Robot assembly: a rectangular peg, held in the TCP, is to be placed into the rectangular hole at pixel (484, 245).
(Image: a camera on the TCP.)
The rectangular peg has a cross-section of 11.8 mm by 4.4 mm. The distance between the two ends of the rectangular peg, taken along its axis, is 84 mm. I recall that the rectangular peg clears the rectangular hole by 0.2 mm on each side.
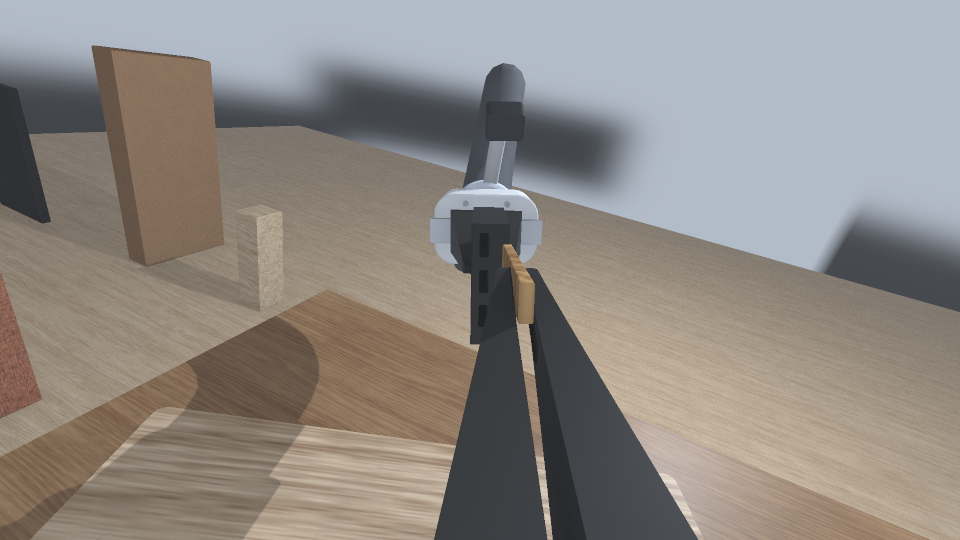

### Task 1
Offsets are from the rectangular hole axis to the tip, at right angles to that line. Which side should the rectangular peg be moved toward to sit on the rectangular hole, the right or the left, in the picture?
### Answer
left
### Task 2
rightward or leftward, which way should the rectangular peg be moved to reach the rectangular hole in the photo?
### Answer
leftward
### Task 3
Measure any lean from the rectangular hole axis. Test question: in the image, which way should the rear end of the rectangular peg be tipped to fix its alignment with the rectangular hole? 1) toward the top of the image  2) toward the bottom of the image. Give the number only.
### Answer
2
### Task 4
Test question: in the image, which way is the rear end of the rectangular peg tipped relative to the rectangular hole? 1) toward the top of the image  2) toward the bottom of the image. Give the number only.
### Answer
1
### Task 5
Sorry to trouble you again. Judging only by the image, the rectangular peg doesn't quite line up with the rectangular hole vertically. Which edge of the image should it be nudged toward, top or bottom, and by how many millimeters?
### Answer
Top, 3.3 mm
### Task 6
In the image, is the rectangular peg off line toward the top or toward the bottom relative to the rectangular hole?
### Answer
Toward the bottom
